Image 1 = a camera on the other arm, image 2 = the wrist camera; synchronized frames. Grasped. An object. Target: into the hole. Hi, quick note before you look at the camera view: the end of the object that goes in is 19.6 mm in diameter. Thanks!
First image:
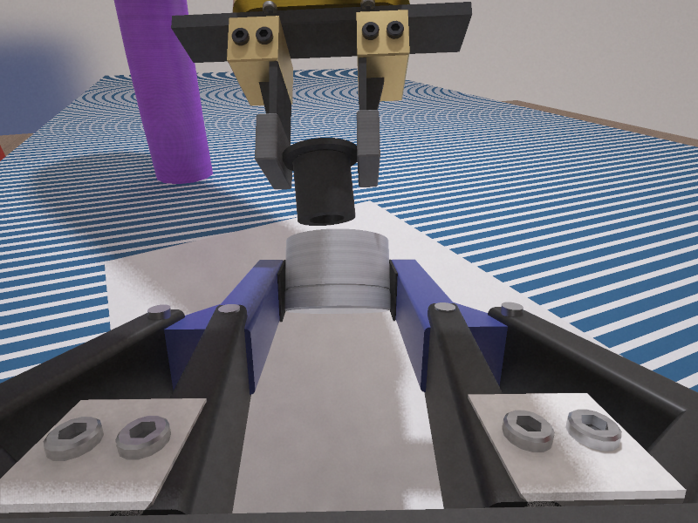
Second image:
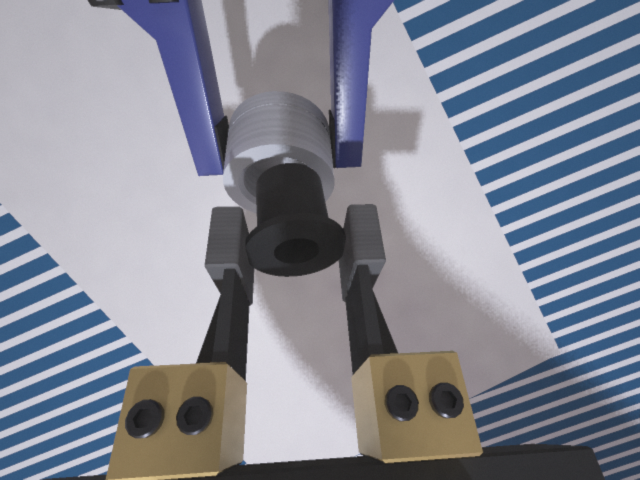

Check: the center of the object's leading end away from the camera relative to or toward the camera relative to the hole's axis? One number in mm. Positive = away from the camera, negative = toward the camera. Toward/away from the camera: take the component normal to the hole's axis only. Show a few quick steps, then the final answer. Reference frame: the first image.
The first image: leading end at x=326, y=219, hole at x=337, y=242
The second image: leading end at x=289, y=188, hole at x=279, y=185
Let g be the gap along the axis, d the offset away from the first image's camera, and s the offset to the right in the first image
s ≈ -3.7 mm
In the first image it looks 7.8 mm out along the axis: 0.97 g - 0.23 d = 7.8
In the second image it looks 0.6 mm out along the axis: 0.77 g + 0.63 d + 0.09 s = 0.6
Solving: g = 6.5 mm, d = -6.5 mm
Answer: -6.5
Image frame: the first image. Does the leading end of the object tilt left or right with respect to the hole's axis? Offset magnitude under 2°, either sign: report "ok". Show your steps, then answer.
Leading end at x=326, y=219
20 mm back along its center line: x=321, y=162
If it were straight, that would be at x=326, y=163
The difference has a component of 5.1 px left
At about 2.91 px/mm, that's 5.1 / 2.91 = 1.8 mm
Its tail end leans asin(1.8 / 20) = 5° that way, so its leading end points right
Answer: Right
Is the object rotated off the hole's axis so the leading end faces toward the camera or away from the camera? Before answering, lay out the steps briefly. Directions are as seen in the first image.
Leading end at x=326, y=219
20 mm back along its center line: x=321, y=162
If it were straight, that would be at x=326, y=163
The difference has a component of 1.7 px toward the camera
At about 1.29 px/mm, that's 1.7 / 1.29 = 1.3 mm
Its tail end leans asin(1.3 / 20) = 4° that way, so its leading end points away from the camera
Answer: Away
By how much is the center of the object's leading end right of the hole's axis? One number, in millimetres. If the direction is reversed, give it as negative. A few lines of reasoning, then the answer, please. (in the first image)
Leading end at x=326, y=219, hole at x=337, y=242
Gap along the axis ≈ 6.5 mm
Pushed straight in, it lands at x=326, y=237
Its miss has a component of 10.8 px left
Scale that way ≈ 2.93 px/mm
Offset = 10.8 / 2.93 = 3.7 mm
Answer: -3.7
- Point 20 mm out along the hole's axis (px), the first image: x=337, y=188
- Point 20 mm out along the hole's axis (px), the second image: x=279, y=238
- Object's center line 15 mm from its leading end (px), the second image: x=294, y=228
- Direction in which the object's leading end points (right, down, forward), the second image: [-0.14, -0.82, 0.56]
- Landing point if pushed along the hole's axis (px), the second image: x=288, y=171
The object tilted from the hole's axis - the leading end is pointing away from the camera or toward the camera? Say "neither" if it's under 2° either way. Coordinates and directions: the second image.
Away
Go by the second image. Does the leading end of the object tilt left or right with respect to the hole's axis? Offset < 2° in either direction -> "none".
Left
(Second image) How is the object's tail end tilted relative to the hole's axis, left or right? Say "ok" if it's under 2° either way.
Right
